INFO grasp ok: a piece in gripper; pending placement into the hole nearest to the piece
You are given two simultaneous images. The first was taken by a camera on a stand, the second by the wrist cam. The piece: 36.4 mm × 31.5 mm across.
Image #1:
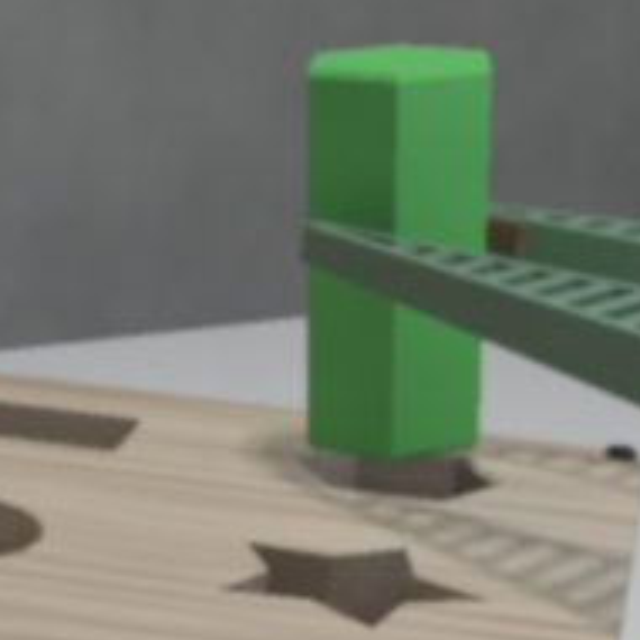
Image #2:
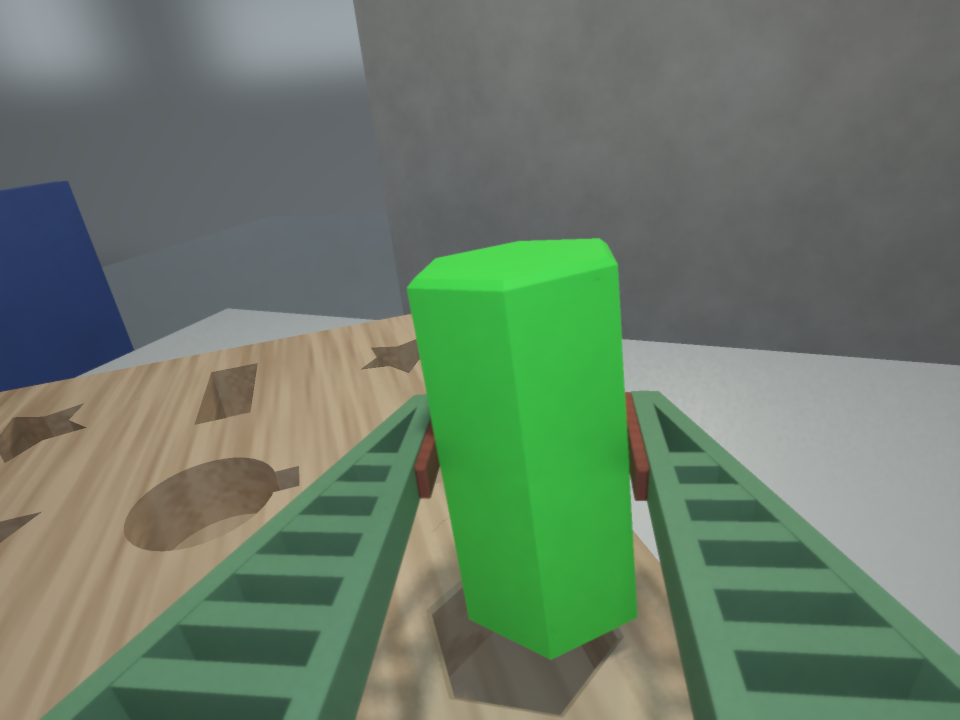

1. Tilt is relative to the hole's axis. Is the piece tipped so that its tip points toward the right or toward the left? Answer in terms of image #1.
Its tip points toward the right.
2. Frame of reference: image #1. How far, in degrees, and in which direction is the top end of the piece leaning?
6° to the left
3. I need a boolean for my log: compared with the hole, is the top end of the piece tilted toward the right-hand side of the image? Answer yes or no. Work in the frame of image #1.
no
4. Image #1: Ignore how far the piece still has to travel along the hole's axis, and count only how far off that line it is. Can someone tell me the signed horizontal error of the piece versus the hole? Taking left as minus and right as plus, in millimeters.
-1.5 mm
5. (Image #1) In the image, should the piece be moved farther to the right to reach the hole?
Yes
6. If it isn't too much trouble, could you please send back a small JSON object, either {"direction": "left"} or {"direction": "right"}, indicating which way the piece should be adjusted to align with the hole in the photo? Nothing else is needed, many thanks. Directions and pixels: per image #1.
{"direction": "right"}
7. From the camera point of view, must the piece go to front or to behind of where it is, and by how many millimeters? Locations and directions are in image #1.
To front, 8.1 mm
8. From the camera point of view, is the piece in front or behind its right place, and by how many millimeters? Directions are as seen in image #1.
Behind, 8.1 mm
